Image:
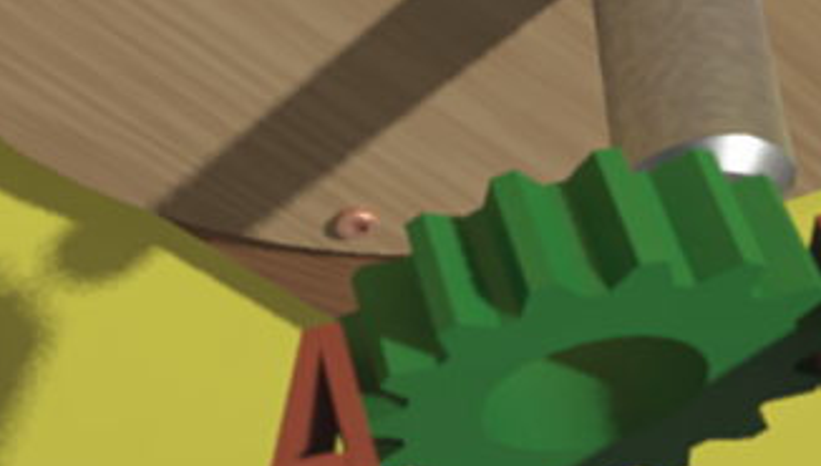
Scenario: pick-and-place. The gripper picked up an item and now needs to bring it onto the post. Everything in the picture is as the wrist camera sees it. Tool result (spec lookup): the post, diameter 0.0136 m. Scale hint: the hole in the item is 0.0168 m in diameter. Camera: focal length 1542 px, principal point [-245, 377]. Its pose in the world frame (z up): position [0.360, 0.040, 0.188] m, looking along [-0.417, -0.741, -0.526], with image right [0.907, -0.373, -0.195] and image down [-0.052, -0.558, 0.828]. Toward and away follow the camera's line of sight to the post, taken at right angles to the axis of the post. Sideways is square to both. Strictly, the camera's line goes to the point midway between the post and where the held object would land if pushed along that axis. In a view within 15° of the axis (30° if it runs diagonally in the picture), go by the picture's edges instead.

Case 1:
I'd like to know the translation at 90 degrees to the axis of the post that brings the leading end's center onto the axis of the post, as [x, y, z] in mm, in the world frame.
[13.0, -5.9, 0.0]
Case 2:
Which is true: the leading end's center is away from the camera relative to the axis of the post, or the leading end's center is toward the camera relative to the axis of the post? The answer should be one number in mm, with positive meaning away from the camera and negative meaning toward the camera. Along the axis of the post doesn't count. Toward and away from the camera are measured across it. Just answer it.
-7
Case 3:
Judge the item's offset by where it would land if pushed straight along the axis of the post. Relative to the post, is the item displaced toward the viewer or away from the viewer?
Toward the viewer
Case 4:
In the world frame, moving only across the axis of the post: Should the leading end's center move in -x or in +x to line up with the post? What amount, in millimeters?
+x, 13 mm
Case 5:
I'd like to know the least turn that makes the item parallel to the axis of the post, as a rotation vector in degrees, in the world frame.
[-3, -11, 0]
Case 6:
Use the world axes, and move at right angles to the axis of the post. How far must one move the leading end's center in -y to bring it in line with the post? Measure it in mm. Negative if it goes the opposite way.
6
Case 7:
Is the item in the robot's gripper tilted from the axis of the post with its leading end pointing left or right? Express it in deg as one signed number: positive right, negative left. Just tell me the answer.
-11
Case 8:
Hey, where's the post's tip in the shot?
[708, 206]
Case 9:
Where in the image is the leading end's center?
[553, 288]
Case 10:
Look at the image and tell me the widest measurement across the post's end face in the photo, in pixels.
128 px
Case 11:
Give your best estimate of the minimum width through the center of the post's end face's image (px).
68 px
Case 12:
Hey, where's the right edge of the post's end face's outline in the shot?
[772, 196]
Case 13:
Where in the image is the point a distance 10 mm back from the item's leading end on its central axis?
[589, 386]
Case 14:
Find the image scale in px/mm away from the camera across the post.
7.1
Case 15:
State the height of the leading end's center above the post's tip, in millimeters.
12 mm
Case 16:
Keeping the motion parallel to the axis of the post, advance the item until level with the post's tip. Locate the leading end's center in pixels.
[542, 178]
